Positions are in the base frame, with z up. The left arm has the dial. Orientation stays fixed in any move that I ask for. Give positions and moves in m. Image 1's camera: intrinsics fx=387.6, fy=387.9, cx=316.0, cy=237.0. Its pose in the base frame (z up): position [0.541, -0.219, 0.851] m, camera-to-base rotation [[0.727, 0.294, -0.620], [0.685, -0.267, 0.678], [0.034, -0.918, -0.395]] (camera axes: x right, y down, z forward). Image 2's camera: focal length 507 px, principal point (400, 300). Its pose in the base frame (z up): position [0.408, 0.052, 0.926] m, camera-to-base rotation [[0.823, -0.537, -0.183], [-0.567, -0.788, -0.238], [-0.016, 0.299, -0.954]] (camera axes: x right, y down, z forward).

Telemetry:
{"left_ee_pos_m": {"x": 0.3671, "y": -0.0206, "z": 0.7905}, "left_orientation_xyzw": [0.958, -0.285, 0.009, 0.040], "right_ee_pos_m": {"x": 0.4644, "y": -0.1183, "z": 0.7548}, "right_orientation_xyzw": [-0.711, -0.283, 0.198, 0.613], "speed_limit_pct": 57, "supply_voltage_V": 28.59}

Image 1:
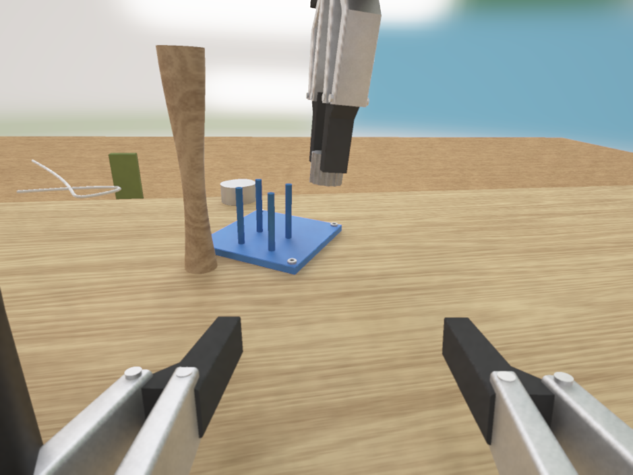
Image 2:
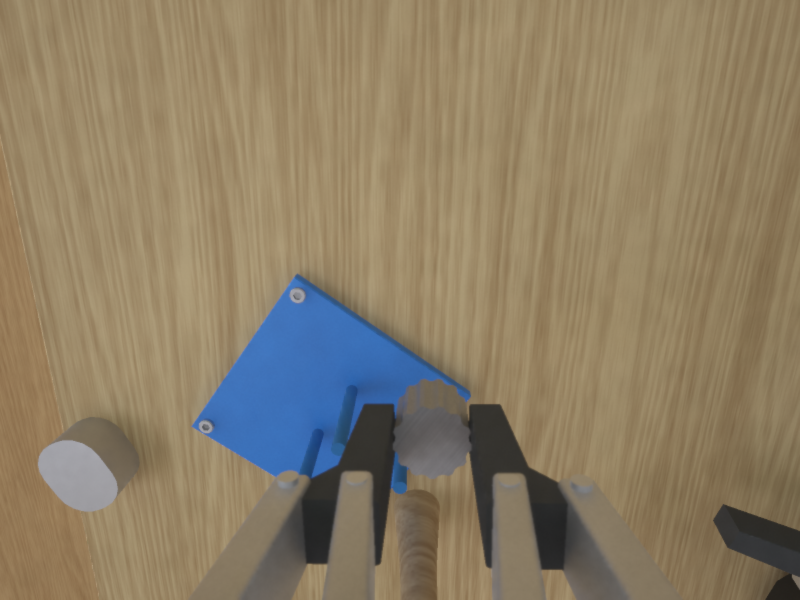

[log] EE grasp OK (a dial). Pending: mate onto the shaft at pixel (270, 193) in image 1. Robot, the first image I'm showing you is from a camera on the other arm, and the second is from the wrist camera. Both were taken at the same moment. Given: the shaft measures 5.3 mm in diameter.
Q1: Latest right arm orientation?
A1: [-0.711, -0.283, 0.198, 0.613]
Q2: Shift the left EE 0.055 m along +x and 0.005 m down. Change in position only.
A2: {"x": 0.0550, "y": 0.0000, "z": -0.0050}
